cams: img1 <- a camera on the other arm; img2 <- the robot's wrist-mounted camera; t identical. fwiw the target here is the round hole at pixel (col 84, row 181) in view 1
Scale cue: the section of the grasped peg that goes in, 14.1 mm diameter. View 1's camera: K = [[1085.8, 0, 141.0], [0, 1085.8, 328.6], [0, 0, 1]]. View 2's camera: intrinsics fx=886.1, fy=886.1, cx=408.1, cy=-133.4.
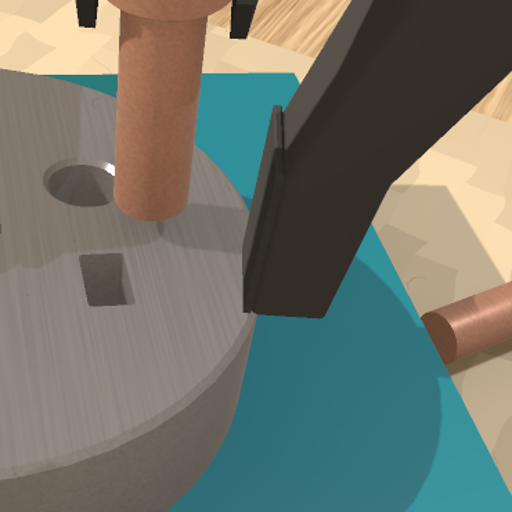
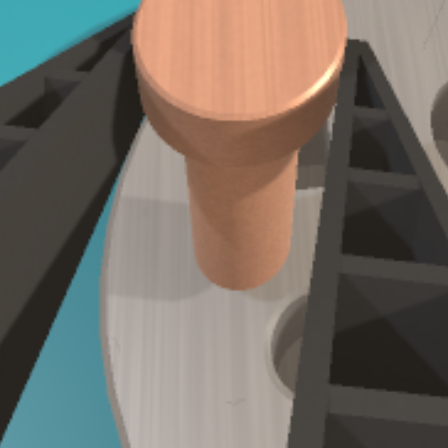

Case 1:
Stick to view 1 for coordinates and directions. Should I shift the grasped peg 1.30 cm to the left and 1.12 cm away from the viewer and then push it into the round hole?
No. Tilt the grasped peg's top 2° to the right and 6° away from the viewer, pivoting on its tip. Then make that move, and push it straight in.

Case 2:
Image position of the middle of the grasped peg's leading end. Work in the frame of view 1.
[151, 195]

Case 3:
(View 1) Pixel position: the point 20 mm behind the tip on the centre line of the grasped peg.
[157, 109]

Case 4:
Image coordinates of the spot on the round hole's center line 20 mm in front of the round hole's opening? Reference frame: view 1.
[90, 93]

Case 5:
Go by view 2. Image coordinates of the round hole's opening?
[321, 342]

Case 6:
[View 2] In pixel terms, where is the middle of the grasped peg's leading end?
[242, 240]

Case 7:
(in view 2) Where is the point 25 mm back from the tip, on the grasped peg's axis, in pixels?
[242, 160]

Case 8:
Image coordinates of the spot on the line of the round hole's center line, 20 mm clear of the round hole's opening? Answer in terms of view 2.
[322, 305]

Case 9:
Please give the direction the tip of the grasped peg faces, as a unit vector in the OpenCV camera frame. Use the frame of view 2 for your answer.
[-0.13, 0.71, 0.69]

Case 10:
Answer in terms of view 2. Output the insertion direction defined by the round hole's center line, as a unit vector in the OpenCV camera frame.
[-0.08, 0.64, 0.76]

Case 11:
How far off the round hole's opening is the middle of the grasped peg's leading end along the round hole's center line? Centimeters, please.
0.63 cm

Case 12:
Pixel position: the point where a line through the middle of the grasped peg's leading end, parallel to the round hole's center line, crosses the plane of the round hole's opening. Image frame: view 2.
[245, 254]

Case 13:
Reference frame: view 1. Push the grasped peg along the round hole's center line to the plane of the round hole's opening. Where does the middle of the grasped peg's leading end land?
[147, 222]
